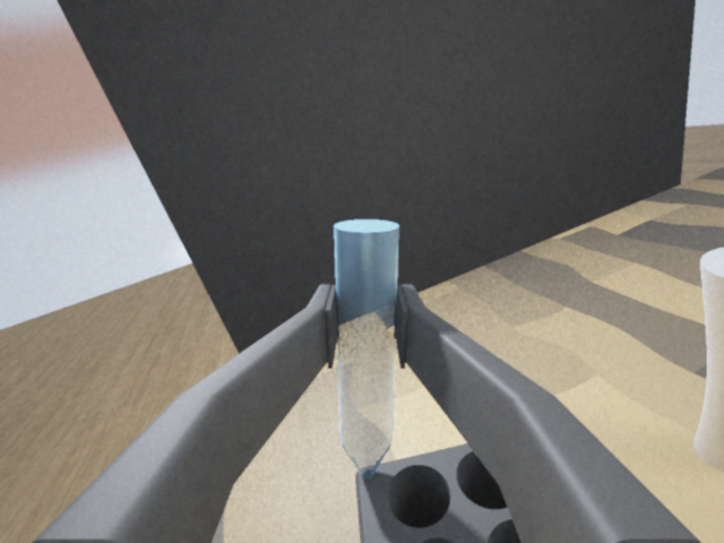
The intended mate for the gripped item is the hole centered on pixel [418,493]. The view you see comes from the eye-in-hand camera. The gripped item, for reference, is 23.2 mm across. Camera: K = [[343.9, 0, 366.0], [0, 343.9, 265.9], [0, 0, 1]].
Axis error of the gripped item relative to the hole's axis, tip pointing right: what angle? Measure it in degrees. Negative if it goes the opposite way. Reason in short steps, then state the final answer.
Tip at [366, 473]
50 mm back along its center line: [366, 381]
If it were straight, that would be at [343, 390]
The difference has a component of 23.9 px right
At about 2.43 px/mm, that's 23.9 / 2.43 = 9.8 mm
Its tail end leans asin(9.8 / 50) = 11° that way, so its tip points left
Final answer: -11
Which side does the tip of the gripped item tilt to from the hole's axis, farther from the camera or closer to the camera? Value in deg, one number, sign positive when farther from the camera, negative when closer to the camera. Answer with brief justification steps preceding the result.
Tip at [366, 473]
50 mm back along its center line: [366, 381]
If it were straight, that would be at [343, 390]
The difference has a component of 4.4 px farther from the camera
At about 1.66 px/mm, that's 4.4 / 1.66 = 2.7 mm
Its tail end leans asin(2.7 / 50) = 3° that way, so its tip points closer to the camera
Final answer: -3
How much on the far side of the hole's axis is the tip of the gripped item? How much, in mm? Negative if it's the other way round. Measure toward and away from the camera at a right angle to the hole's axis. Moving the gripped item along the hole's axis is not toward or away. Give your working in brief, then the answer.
Tip at [366, 473], hole at [418, 493]
Gap along the axis ≈ 0.7 mm
Pushed straight in, it lands at [366, 474]
Its miss has a component of 32.5 px farther from the camera
Scale that way ≈ 2.16 px/mm
Offset = 32.5 / 2.16 = 15.0 mm
Final answer: 15.0
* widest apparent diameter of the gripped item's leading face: 12 px
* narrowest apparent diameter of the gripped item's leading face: 11 px
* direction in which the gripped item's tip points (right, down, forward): [0.00, 0.95, 0.31]
